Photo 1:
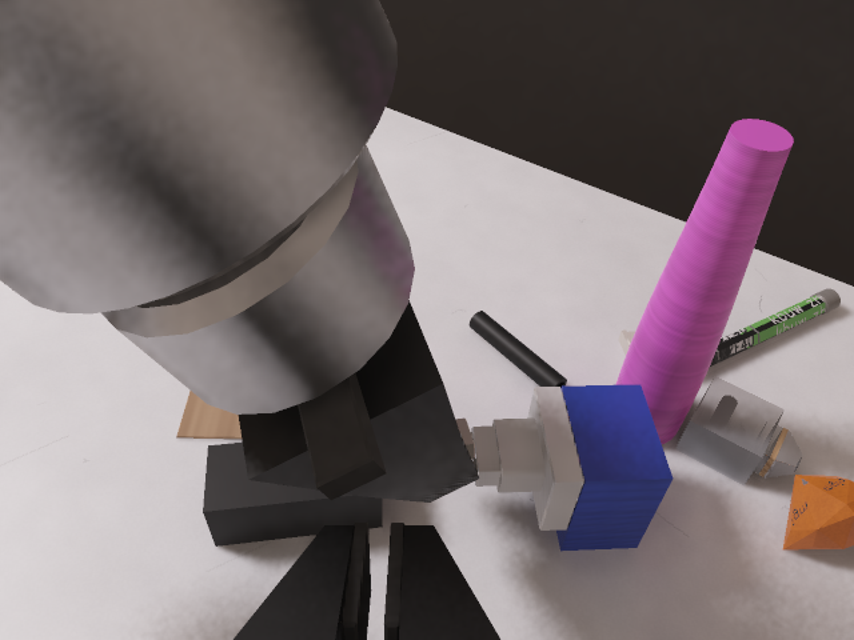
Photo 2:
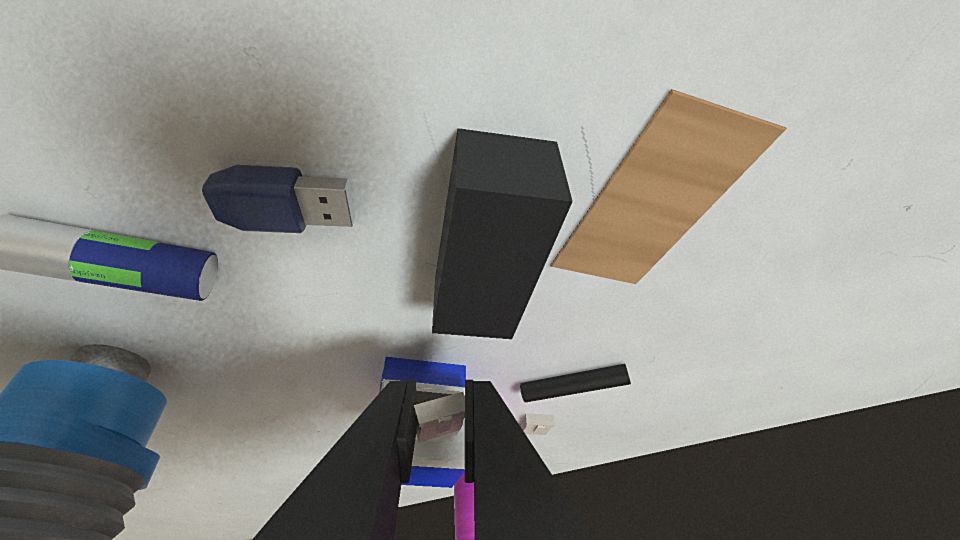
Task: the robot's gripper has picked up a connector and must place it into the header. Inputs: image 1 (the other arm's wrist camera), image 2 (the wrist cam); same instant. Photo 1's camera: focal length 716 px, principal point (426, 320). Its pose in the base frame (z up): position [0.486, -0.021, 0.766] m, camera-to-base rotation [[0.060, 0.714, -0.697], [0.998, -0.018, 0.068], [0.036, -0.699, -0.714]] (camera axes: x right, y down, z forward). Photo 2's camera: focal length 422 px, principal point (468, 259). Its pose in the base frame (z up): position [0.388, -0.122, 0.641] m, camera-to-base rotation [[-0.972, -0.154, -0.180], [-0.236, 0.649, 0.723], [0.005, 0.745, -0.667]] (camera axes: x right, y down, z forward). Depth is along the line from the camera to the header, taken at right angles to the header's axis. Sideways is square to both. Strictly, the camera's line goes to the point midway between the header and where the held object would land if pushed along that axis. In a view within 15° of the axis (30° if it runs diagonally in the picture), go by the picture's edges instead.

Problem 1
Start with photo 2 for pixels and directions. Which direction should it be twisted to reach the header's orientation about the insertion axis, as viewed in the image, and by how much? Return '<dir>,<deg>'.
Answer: clockwise,19
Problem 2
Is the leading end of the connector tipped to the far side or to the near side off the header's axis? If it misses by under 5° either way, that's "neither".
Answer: neither
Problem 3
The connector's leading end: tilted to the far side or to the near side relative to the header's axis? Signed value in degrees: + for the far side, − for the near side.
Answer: 0
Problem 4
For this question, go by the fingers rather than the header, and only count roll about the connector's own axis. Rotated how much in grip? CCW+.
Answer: +20°
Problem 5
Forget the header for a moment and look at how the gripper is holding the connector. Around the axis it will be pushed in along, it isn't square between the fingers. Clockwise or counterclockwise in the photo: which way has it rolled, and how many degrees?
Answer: counterclockwise, 20 degrees
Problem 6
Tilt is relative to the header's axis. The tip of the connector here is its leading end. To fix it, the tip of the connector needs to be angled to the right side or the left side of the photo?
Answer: It needs to be angled to the left side.
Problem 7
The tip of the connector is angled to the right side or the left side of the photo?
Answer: It is angled to the right side.
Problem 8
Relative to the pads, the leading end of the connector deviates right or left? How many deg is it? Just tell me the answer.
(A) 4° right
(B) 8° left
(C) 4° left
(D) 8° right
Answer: B
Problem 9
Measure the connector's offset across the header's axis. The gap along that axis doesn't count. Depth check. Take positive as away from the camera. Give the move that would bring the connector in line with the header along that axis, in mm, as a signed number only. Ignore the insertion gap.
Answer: +8.5
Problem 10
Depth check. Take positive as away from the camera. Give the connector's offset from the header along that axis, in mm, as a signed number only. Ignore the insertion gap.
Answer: -8.5
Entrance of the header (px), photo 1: (473, 456)
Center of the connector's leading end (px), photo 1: (470, 437)
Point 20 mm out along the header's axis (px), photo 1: (406, 458)
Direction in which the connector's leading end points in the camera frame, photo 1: [0.99, -0.12, 0.10]
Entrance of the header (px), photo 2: (436, 400)
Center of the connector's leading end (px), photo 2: (437, 428)
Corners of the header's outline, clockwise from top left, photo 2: (416, 390), (457, 394), (457, 410), (415, 407)
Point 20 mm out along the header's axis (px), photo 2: (449, 372)
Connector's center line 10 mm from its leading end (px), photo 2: (440, 414)
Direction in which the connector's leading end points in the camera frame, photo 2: [-0.14, 0.69, 0.71]
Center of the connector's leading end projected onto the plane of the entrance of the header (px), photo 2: (436, 430)
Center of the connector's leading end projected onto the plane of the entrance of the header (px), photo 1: (476, 437)
